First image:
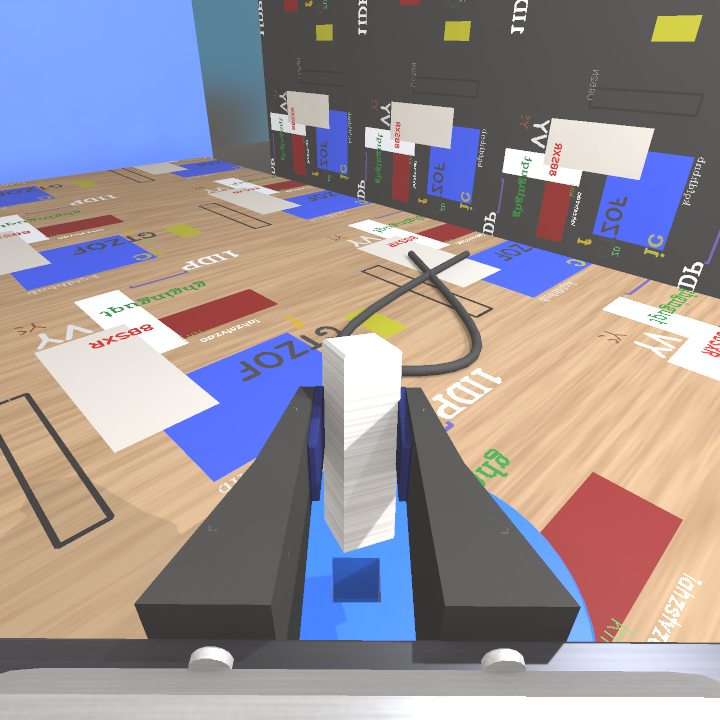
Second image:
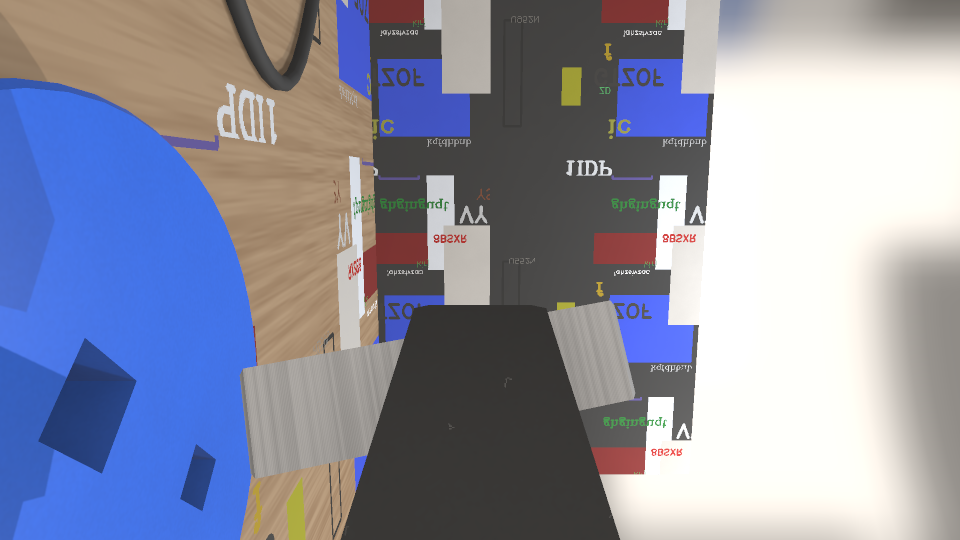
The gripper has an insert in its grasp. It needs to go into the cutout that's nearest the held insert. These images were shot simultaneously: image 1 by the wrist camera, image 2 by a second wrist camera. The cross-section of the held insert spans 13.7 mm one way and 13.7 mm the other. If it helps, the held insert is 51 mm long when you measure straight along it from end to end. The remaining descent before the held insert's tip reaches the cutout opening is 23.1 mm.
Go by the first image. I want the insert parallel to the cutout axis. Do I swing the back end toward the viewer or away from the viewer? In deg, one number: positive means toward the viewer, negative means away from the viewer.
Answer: 12
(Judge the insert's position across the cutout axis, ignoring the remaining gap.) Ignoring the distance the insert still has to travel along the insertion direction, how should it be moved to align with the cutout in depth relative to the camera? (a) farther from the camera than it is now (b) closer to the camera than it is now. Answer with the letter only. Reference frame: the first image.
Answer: a
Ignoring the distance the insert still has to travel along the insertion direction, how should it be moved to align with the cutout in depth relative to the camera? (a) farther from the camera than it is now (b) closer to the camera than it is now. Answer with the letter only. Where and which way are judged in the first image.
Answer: a
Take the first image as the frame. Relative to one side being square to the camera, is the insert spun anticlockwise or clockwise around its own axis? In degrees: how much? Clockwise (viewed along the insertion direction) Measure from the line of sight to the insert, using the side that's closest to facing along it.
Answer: anticlockwise, 24°
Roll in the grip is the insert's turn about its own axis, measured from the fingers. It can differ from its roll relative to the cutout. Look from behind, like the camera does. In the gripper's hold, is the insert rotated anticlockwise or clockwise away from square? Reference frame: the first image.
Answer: It's rotated anticlockwise by 24 degrees.
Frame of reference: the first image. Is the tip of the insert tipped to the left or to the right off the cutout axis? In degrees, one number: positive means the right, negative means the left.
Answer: 0
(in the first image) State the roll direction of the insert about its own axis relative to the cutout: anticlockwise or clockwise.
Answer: anticlockwise
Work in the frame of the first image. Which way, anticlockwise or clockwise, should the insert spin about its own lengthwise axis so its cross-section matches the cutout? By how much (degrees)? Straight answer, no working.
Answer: clockwise, 24°
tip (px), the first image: x=358, y=530
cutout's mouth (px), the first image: x=355, y=579
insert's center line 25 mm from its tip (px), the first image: x=359, y=445
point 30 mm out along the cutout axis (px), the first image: x=356, y=507
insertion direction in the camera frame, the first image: [-0.01, 0.85, 0.53]
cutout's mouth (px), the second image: x=93, y=407
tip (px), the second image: x=259, y=420
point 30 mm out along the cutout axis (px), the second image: x=310, y=406
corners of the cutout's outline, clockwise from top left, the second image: x=84, y=337, x=136, y=380, x=101, y=473, x=38, y=441
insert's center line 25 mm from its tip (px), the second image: x=437, y=385
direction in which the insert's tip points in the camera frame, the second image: [-0.98, 0.17, -0.13]
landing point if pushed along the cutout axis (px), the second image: x=91, y=420
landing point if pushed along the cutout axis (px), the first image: x=357, y=584
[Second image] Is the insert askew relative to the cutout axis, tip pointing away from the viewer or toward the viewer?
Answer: toward
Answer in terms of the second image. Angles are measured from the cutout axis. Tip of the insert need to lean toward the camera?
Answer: No
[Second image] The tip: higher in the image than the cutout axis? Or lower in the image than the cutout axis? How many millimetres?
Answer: lower, 1.8 mm
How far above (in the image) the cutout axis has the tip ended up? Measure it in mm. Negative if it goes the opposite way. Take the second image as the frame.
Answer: -1.8
